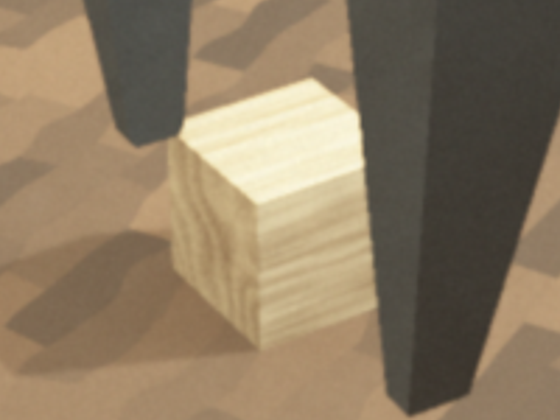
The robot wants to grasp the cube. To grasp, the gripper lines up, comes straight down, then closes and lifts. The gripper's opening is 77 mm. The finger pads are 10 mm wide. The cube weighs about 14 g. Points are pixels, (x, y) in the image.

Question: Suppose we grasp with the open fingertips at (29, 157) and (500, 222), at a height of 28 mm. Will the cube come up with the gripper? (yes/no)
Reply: no
